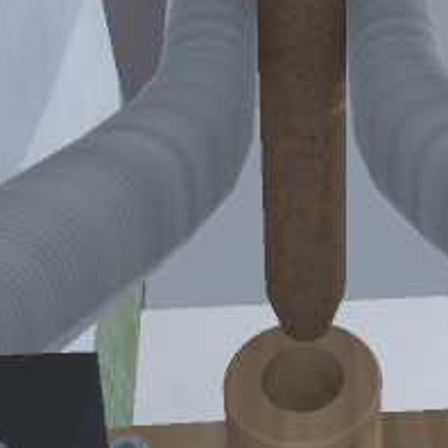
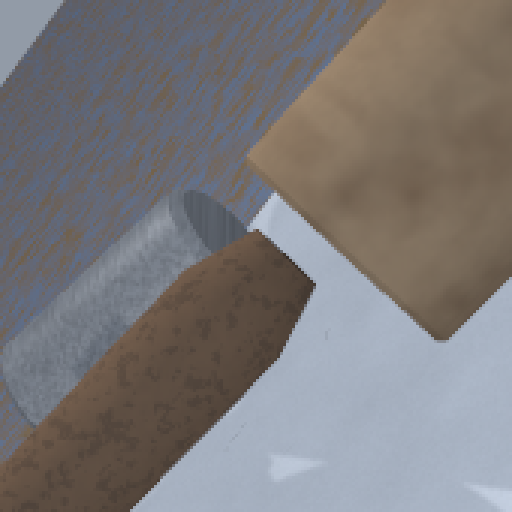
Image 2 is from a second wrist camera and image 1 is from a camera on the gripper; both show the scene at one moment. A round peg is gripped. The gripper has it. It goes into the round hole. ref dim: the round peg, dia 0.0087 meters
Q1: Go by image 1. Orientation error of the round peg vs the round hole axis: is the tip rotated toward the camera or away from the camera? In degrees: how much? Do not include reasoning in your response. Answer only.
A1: 0°

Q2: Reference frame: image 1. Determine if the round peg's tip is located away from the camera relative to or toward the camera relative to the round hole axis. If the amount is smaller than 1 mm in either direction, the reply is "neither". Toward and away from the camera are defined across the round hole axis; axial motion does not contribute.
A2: away

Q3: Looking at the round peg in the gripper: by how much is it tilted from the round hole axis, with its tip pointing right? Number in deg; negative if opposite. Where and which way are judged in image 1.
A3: 0

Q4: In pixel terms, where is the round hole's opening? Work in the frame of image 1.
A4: [302, 377]

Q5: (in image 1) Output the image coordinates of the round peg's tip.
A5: [306, 323]

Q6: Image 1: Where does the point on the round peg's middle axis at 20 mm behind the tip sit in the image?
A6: [304, 175]

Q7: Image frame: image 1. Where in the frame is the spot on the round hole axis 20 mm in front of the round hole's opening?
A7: [299, 228]

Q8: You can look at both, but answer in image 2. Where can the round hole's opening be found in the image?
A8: [340, 252]

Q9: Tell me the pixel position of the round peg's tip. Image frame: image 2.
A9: [287, 256]

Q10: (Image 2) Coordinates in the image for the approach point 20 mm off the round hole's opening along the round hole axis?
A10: [123, 479]

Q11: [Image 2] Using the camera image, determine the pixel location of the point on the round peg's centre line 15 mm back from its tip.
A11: [130, 419]

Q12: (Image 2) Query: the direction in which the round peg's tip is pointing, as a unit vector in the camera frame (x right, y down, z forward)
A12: [0.66, -0.70, -0.26]

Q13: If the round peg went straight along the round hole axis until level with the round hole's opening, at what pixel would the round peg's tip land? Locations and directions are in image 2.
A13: [314, 227]

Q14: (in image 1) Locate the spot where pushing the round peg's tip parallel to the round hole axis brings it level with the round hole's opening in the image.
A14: [306, 340]

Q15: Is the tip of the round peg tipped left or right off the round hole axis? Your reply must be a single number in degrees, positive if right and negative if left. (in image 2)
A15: 0

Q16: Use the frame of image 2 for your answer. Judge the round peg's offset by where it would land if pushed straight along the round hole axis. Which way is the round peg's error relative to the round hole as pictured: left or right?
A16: Left

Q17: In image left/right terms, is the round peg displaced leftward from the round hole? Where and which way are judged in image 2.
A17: Yes
